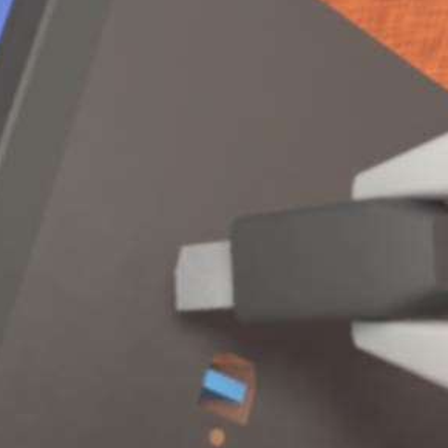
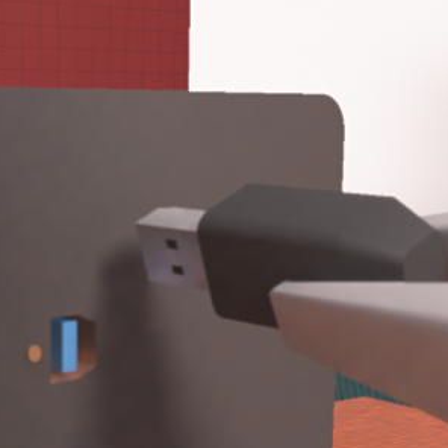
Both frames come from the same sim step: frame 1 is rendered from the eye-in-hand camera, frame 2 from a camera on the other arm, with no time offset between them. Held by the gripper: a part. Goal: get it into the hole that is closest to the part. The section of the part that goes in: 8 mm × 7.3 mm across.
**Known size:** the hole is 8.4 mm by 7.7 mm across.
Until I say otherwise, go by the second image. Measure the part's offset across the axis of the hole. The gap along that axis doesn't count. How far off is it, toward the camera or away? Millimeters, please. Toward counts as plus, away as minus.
-6.0 mm
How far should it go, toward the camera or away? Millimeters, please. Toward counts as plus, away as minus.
+6.0 mm
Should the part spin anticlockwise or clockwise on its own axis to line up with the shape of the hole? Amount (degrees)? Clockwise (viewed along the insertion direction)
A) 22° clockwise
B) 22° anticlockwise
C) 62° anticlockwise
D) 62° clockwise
A
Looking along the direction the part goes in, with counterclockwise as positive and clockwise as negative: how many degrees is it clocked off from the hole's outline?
22°
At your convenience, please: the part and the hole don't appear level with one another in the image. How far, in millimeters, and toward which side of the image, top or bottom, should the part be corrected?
Toward the bottom, 15.2 mm
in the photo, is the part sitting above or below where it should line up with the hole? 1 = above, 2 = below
1
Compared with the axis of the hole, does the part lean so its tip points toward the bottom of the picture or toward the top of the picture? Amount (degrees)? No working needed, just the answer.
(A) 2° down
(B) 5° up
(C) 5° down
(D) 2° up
D
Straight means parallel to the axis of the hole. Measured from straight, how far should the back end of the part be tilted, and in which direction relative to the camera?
4°, toward the camera
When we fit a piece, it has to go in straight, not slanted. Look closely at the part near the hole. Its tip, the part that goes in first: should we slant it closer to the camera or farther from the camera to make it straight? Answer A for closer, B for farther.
B
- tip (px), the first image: x=200, y=278
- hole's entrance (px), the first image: x=229, y=386
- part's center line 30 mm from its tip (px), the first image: x=399, y=258
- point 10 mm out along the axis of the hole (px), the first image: x=283, y=389
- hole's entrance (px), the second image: x=73, y=347
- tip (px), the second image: x=159, y=239
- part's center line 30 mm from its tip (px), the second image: x=362, y=268
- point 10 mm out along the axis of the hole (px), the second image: x=126, y=358
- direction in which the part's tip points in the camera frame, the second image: [-0.67, -0.17, 0.72]
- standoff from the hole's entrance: 6.3 mm
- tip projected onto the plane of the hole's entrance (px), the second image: x=126, y=236
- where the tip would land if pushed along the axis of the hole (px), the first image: x=167, y=279
